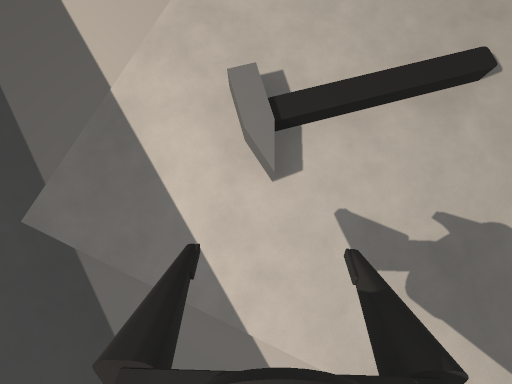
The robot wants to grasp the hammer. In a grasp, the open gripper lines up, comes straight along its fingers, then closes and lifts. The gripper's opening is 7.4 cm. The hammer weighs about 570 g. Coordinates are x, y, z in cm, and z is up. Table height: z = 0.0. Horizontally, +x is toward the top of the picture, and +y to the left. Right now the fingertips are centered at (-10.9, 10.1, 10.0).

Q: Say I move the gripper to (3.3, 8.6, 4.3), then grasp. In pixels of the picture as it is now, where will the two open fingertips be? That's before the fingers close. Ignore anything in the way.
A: (239, 80) and (326, 83)

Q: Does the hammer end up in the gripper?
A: No.

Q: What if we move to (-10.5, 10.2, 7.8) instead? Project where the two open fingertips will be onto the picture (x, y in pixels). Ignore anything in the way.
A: (206, 242) and (330, 246)

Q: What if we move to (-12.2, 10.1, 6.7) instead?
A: (209, 271) and (328, 275)
